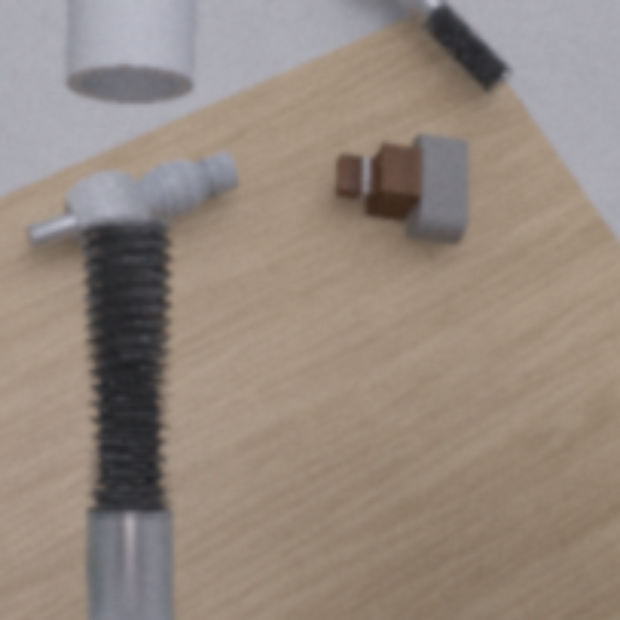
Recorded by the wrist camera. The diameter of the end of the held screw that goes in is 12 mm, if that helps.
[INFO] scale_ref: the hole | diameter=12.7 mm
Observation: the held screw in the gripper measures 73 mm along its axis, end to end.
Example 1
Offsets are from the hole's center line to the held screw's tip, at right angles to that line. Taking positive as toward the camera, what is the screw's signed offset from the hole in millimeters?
+4 mm
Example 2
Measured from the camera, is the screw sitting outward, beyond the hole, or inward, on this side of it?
Inward
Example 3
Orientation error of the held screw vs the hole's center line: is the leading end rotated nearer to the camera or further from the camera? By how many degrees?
Further, 2.4°
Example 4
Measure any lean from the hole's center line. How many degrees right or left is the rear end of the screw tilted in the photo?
2.2° right.
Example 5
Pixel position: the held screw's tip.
x=127, y=224
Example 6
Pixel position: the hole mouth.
x=129, y=85
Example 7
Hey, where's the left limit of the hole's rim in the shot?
x=80, y=84
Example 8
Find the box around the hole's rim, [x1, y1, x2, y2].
[80, 69, 179, 99]
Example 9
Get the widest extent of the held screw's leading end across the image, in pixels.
91 px
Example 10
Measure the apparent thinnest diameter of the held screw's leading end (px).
19 px
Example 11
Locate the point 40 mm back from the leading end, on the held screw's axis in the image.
x=130, y=539
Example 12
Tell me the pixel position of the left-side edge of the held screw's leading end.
x=81, y=225
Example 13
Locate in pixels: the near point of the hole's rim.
x=130, y=69
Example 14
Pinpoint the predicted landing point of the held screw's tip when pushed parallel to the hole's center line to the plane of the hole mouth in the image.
x=131, y=75
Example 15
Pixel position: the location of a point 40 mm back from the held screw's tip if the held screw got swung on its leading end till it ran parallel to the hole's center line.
x=118, y=538
